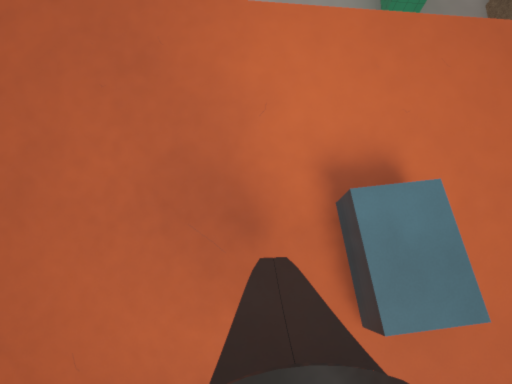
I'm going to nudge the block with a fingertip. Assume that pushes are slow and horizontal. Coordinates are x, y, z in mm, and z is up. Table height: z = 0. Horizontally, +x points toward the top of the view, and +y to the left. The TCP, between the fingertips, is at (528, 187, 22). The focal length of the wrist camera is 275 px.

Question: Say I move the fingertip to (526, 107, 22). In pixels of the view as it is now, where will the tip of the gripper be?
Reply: (427, 273)

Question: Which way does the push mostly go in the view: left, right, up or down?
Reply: right

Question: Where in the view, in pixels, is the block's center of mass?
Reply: (401, 253)

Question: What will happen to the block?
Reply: It slides, and turns counterclockwise by about 35° (seen from above).

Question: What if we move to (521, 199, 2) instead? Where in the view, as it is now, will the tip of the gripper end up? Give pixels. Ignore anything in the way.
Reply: (252, 282)

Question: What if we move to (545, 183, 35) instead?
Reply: (282, 231)
